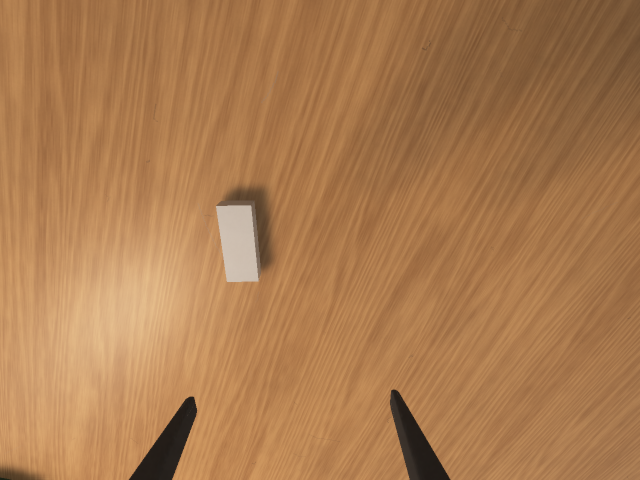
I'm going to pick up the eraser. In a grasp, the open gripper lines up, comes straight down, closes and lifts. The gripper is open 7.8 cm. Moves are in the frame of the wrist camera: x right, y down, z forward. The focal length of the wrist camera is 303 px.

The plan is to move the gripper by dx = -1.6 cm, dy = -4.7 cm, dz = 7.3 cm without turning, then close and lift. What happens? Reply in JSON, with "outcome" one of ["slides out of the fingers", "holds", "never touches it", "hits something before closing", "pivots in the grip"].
{"outcome": "holds"}
